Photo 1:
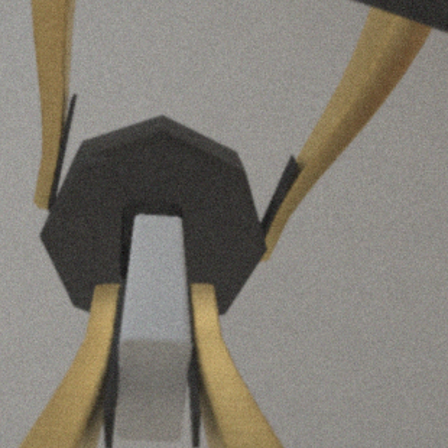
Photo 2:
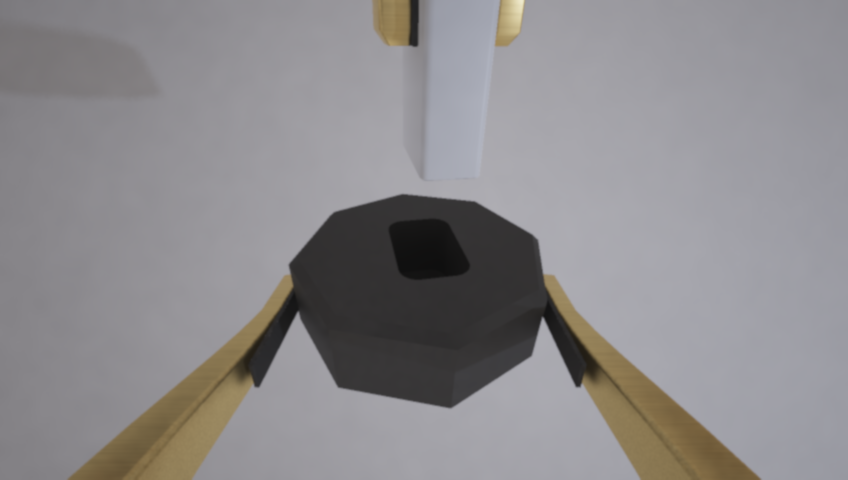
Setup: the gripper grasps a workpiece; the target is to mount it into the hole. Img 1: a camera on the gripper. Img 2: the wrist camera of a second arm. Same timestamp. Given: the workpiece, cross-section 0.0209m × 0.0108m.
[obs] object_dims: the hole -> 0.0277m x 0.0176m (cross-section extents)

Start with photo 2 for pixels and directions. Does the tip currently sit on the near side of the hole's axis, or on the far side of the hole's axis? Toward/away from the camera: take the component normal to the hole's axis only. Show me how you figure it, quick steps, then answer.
Photo 2: tip at (437, 159), hole at (426, 245)
Photo 1: tip at (155, 255), hole at (151, 244)
Let g be the gap along the axis, d the offset away from photo 2's camera, and s the offset to the right in photo 2
s ≈ 1.7 mm
In photo 2 it looks 17.0 mm out along the axis: 0.84 g + 0.55 d - 0.01 s = 17.0
In photo 1 it looks 2.7 mm out along the axis: 0.45 g + 0.86 d - 0.24 s = 2.7
Solving: g = 27.2 mm, d = -10.6 mm
Answer: near side

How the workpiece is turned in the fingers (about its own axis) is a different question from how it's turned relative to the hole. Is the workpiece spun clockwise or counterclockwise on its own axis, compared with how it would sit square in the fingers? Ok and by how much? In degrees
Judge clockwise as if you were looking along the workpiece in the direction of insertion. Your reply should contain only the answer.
clockwise, 4°

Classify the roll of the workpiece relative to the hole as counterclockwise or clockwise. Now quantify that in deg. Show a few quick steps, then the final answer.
Across its tip, its midline runs from (410, 160) to (463, 158)
Matched to the hole, that would run from (410, 160) to (463, 158)
So it's rolled about 0°
Answer: 0°

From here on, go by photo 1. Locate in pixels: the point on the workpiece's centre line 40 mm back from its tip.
(152, 368)

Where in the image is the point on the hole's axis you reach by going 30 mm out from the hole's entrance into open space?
(148, 300)

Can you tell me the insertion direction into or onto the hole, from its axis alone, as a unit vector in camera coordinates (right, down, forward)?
[-0.03, -0.43, 0.90]

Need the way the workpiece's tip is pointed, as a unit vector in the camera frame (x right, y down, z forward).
[-0.03, -0.43, 0.90]

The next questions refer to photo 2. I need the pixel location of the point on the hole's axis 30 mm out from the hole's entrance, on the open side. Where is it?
(430, 130)

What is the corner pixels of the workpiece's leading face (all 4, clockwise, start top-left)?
(401, 143), (449, 142), (481, 178), (421, 182)

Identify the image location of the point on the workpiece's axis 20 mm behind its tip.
(443, 44)

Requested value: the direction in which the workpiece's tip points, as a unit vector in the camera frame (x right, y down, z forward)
[-0.03, 0.84, 0.54]

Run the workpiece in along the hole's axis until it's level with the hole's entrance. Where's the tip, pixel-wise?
(432, 270)

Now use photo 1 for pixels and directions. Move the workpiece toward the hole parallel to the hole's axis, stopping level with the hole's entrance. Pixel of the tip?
(156, 210)
